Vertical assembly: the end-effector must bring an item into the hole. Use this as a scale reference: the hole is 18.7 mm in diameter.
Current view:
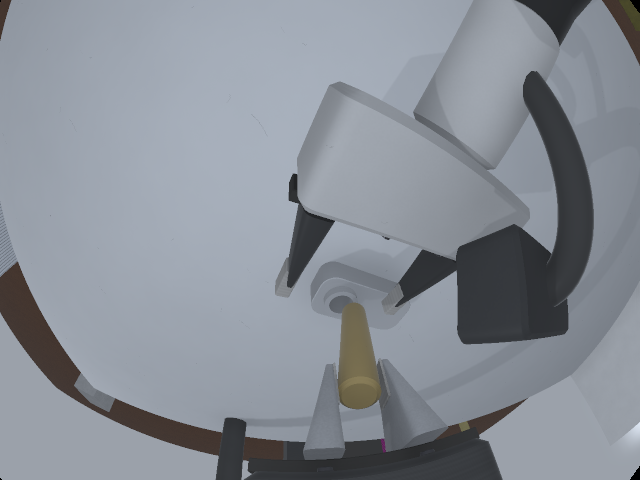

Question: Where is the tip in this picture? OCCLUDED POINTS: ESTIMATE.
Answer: (353, 312)
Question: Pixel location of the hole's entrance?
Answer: (341, 304)
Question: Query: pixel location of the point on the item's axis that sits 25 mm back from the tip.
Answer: (354, 325)
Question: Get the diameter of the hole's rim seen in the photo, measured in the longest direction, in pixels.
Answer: 24
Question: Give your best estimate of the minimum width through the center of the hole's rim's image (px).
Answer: 17
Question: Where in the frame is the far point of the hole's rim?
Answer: (343, 312)
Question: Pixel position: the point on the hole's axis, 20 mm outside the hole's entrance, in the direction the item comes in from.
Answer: (344, 323)
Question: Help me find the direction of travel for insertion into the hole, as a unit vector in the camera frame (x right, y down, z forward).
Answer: [-0.04, -0.46, 0.89]
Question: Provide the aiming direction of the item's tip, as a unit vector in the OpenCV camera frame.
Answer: [0.12, -0.06, 0.99]
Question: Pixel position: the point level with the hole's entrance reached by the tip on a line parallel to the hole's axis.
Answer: (352, 307)
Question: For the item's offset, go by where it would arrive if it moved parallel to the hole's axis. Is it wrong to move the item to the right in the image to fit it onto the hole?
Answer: Yes
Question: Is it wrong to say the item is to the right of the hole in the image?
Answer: No
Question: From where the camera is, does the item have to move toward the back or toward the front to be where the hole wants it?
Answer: front
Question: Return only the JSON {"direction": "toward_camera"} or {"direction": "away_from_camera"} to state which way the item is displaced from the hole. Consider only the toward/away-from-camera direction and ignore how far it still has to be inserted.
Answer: {"direction": "away_from_camera"}
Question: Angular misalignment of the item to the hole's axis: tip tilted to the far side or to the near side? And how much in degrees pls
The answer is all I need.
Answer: 26° to the far side
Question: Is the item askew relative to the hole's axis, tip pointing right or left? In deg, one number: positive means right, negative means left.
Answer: 3
